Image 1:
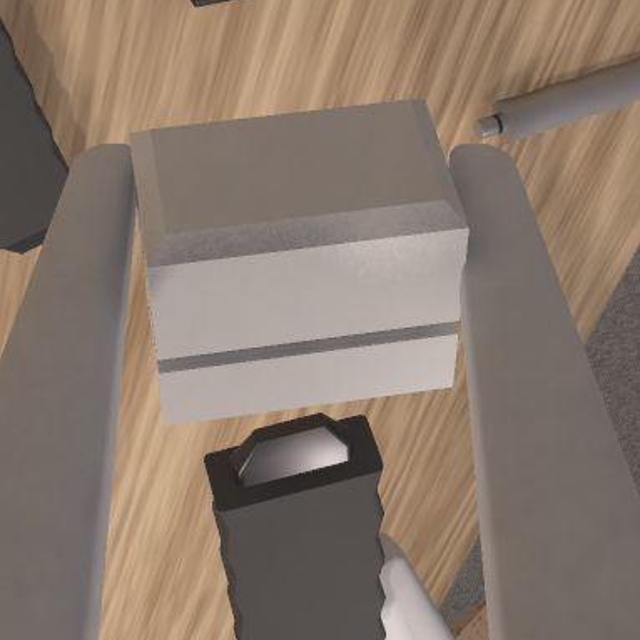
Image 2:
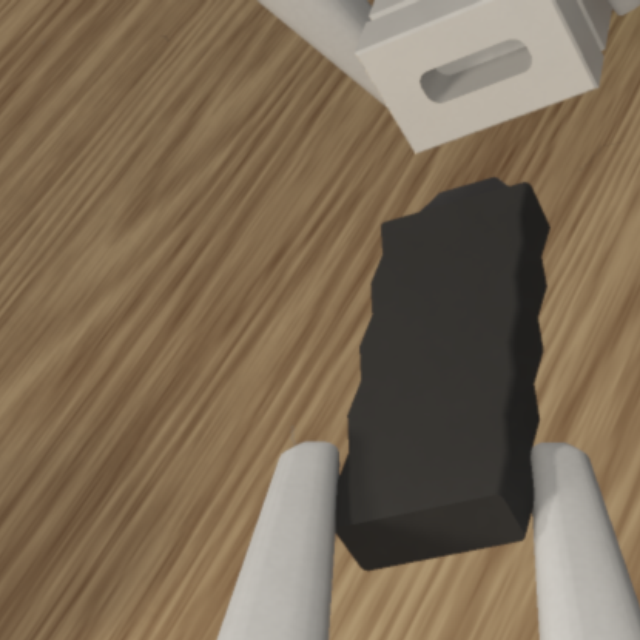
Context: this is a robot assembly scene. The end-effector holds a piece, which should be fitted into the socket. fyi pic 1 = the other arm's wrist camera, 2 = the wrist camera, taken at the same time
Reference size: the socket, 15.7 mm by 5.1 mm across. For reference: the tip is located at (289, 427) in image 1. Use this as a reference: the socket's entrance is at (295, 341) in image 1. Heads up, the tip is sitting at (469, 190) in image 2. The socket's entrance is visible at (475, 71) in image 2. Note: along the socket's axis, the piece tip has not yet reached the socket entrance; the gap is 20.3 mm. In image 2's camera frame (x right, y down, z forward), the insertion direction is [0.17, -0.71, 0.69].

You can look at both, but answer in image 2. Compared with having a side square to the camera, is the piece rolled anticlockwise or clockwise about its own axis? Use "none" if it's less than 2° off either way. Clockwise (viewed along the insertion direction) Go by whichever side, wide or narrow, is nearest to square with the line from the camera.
Anticlockwise
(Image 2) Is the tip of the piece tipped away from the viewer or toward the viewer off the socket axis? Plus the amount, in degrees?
1° toward
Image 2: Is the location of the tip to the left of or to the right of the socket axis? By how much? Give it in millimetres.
3 mm right
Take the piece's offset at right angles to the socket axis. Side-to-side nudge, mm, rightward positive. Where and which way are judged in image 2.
-3 mm
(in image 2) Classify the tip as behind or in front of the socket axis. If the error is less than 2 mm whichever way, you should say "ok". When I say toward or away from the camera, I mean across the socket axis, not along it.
Behind
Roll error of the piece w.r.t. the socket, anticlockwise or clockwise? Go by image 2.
Clockwise
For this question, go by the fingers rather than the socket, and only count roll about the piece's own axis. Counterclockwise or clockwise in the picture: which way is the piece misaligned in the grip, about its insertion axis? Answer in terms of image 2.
counterclockwise
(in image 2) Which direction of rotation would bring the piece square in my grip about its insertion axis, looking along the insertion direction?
Clockwise
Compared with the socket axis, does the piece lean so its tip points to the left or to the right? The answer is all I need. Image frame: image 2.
Left
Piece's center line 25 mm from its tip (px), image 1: (300, 540)
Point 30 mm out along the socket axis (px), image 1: (296, 515)
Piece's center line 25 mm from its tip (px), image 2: (453, 328)
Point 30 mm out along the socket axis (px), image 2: (437, 207)
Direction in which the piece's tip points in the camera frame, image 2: [0.08, -0.74, 0.67]
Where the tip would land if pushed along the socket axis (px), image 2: (492, 101)
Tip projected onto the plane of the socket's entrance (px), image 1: (288, 304)
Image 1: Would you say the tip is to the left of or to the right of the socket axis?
Left
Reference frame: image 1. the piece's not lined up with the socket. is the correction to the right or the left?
to the right
